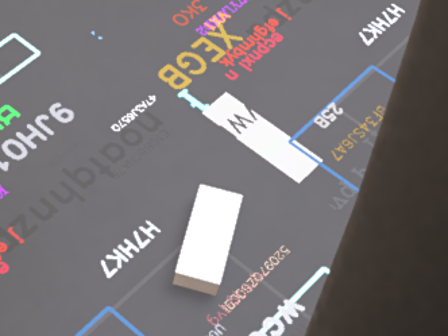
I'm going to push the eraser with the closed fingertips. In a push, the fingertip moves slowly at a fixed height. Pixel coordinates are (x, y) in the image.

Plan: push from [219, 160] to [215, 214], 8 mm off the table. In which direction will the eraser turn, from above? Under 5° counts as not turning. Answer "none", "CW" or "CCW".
none
